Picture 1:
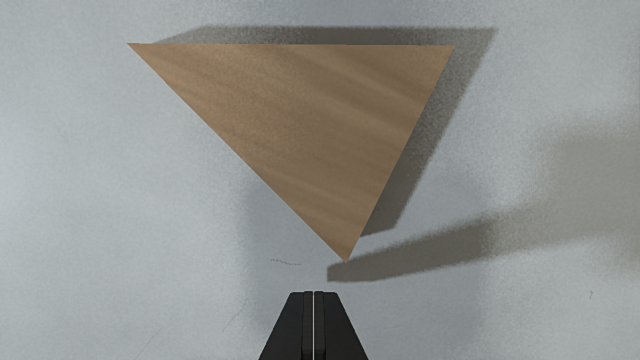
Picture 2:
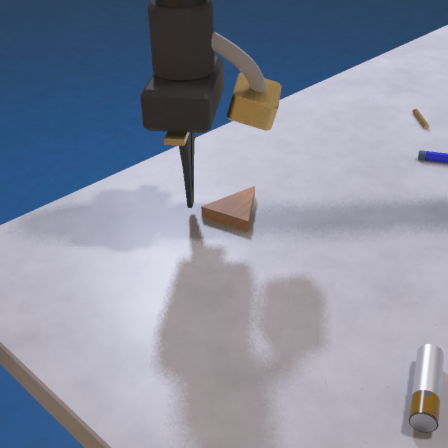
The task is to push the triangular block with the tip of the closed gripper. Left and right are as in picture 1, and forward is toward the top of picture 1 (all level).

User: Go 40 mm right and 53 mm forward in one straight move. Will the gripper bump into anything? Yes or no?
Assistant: Yes
